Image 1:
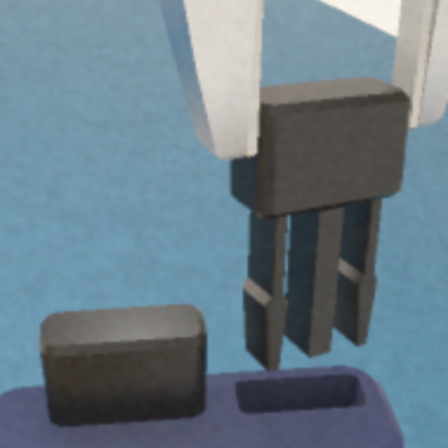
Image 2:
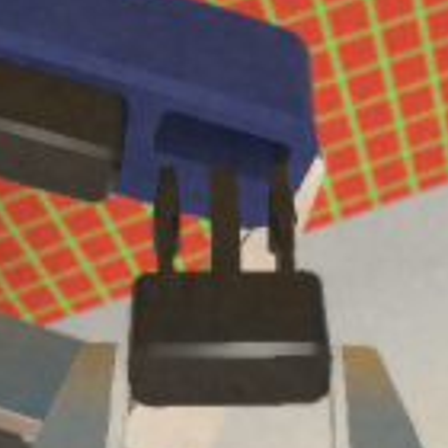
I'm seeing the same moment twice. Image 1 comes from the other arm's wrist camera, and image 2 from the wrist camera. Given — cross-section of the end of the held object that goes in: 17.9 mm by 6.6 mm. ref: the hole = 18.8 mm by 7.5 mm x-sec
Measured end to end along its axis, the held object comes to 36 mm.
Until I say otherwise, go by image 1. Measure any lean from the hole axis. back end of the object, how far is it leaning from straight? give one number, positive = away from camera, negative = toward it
+4.9°
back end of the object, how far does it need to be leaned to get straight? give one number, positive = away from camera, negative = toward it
-4.9°
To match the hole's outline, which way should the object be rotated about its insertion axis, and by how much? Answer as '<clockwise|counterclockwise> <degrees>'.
clockwise 20.1
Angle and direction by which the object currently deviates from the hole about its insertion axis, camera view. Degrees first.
20.1° counterclockwise
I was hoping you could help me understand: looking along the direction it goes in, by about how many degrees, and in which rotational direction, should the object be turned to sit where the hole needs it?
20.1° clockwise
